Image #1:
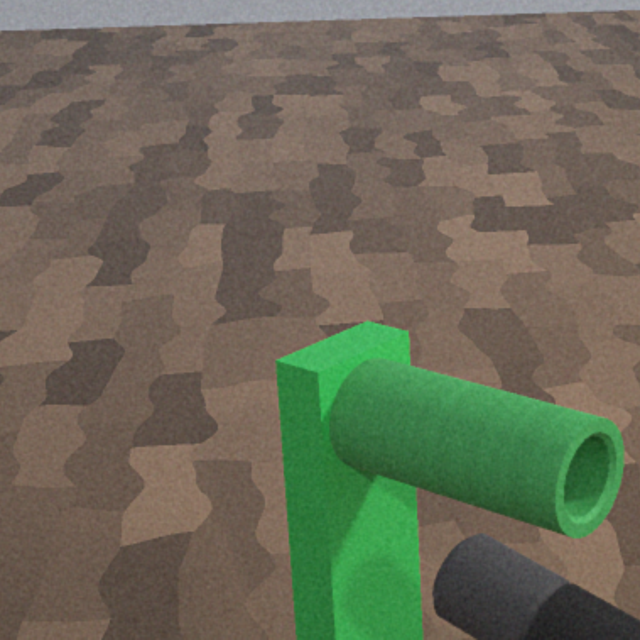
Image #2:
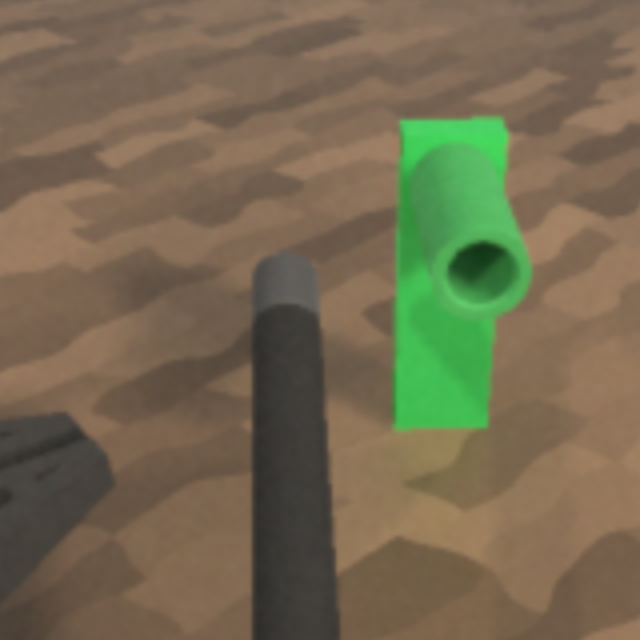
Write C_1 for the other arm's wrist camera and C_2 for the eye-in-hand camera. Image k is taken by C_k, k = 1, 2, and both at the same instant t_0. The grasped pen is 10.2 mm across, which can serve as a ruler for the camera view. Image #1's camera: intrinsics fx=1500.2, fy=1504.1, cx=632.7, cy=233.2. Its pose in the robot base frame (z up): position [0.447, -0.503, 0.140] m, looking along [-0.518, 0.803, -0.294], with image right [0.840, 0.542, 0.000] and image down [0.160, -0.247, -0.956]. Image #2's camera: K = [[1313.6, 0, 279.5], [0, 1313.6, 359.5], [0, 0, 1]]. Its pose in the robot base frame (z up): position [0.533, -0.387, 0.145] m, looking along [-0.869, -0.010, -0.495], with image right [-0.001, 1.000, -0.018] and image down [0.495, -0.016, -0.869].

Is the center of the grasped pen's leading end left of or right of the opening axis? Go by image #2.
left

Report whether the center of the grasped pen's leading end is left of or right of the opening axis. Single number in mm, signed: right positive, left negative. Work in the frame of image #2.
-30.1

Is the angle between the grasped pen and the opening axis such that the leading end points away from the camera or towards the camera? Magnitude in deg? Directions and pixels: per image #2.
12° towards

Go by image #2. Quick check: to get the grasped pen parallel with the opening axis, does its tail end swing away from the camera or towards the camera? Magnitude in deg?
12° towards

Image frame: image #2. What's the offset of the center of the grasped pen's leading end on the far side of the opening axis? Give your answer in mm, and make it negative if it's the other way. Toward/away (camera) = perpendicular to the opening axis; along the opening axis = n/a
-7.0
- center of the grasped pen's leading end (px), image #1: (456, 571)
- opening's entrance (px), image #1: (590, 478)
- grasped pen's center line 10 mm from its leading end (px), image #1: (528, 613)
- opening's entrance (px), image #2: (481, 275)
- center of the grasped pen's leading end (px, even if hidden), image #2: (284, 274)
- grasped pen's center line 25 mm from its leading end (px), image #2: (288, 384)
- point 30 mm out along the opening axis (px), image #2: (509, 371)
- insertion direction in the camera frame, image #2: [0.00, -0.50, 0.87]
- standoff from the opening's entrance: 3.0 mm
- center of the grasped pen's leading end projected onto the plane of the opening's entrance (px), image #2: (284, 266)
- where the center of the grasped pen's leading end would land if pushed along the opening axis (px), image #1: (435, 564)

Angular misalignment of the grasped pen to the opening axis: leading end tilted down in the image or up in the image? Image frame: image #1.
up
